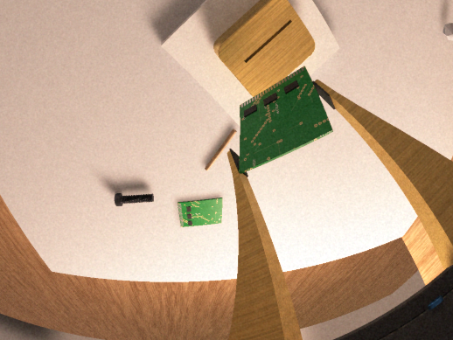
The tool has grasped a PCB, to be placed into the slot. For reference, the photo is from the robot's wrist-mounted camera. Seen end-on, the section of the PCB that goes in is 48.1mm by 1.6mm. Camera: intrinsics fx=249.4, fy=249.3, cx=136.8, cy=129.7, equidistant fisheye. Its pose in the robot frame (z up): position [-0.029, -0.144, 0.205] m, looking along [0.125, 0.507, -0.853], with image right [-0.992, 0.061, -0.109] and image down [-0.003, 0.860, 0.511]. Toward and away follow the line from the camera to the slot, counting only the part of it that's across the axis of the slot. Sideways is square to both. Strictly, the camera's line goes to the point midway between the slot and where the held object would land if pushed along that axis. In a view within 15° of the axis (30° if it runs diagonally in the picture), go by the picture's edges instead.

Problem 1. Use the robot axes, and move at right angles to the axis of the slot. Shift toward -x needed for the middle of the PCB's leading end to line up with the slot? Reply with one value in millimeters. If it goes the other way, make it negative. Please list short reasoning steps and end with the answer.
Move toward the bottom of the picture ≈ -23.7 mm, along [0.50, 0.87, 0.00]
Move further from the camera ≈ 0.5 mm, along [-0.87, 0.50, 0.00]
x: -23.7 × 0.5 + 0.5 × -0.87 = -12.3 mm
=> 12.3

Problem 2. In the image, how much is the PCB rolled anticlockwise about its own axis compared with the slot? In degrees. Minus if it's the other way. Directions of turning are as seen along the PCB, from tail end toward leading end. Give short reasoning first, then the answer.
Across its leading end, its midline runs from (240, 105) to (304, 66)
Matched to the slot, that would run from (240, 105) to (304, 66)
So it's rolled about 0°
=> 0

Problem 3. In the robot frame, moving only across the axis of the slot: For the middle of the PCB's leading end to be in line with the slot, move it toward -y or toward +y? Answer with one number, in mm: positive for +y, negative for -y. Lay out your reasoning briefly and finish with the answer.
Move toward the bottom of the picture ≈ -23.7 mm, along [0.50, 0.87, 0.00]
Move further from the camera ≈ 0.5 mm, along [-0.87, 0.50, 0.00]
y: -23.7 × 0.87 + 0.5 × 0.5 = -20.4 mm
=> -20.4

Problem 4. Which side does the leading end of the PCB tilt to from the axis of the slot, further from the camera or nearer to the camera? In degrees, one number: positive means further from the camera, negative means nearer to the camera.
5

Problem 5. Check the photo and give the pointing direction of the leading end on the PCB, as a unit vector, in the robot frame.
[-0.21, -0.21, -0.95]
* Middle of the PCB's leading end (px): (271, 86)
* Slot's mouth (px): (268, 40)
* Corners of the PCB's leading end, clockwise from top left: (240, 104), (303, 65), (305, 67), (241, 106)
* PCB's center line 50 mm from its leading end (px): (283, 148)
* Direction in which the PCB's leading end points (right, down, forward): [0.30, -0.67, 0.68]
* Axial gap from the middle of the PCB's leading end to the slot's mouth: 41.7 mm
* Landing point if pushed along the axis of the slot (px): (251, 66)
